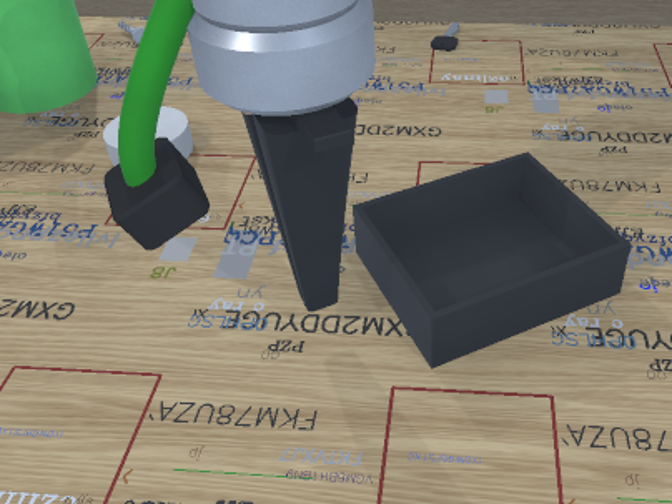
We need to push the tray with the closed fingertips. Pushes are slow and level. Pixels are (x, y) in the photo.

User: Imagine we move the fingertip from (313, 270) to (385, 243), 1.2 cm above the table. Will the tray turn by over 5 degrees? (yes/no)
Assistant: yes

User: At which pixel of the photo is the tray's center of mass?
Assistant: (484, 256)

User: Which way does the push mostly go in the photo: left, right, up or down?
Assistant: right
